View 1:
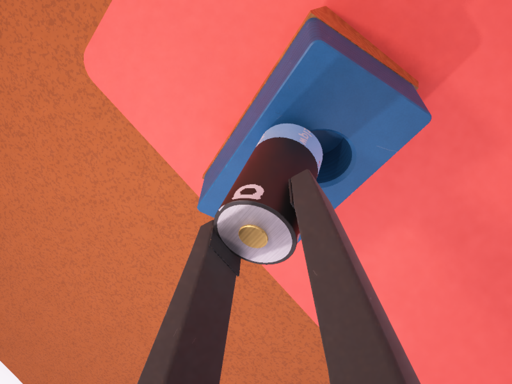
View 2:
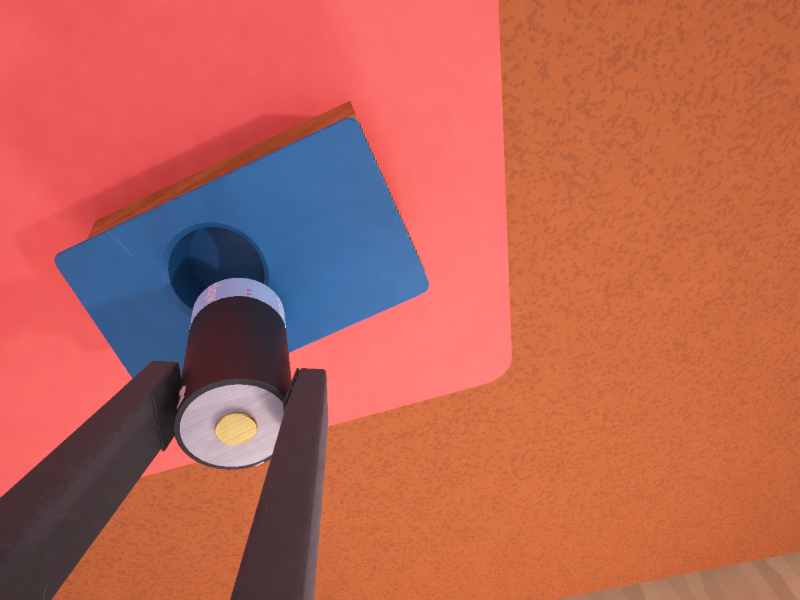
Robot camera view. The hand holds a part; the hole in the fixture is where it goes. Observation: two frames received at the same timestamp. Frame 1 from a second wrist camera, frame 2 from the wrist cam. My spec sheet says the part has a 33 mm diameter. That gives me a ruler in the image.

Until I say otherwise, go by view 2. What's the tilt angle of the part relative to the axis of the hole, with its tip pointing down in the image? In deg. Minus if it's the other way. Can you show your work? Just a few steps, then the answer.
Tip at (239, 316)
50 mm back along its center line: (237, 402)
If it were straight, that would be at (202, 375)
The difference has a component of 30.4 px down in the image
At about 3.11 px/mm, that's 30.4 / 3.11 = 9.8 mm
Its back end leans asin(9.8 / 50) = 11° that way, so its tip points up in the image
Answer: -11

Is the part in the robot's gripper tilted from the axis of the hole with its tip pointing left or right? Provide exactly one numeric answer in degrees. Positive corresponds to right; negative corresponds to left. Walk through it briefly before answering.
Tip at (239, 316)
50 mm back along its center line: (237, 402)
If it were straight, that would be at (202, 375)
The difference has a component of 29.4 px right
At about 3.49 px/mm, that's 29.4 / 3.49 = 8.4 mm
Its back end leans asin(8.4 / 50) = 10° that way, so its tip points left
Answer: -10

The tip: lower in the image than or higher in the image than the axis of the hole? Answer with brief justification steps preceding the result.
Tip at (239, 316), hole at (215, 275)
Gap along the axis ≈ 4.2 mm
Pushed straight in, it lands at (241, 313)
Its miss has a component of 38.8 px down in the image
Scale that way ≈ 2.56 px/mm
Offset = 38.8 / 2.56 = 15.2 mm
Answer: Lower

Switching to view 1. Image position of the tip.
(290, 152)

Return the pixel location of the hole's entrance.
(318, 160)

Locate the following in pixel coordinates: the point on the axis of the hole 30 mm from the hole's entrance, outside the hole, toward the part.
(323, 199)

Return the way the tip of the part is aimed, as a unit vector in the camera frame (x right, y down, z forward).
[0.30, -0.59, 0.75]

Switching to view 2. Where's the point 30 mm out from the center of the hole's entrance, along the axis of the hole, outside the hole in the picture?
(191, 300)

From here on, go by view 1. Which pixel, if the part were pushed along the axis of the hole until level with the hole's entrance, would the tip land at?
(290, 147)

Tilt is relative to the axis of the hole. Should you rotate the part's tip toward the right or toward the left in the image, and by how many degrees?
Toward the left, 14°

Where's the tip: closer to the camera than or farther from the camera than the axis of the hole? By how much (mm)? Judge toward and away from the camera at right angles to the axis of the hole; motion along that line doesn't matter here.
10.0 mm closer

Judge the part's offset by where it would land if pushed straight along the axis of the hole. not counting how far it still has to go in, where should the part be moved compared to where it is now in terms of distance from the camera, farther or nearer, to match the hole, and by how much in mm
farther, 10.0 mm

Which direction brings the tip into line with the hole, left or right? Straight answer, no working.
Right
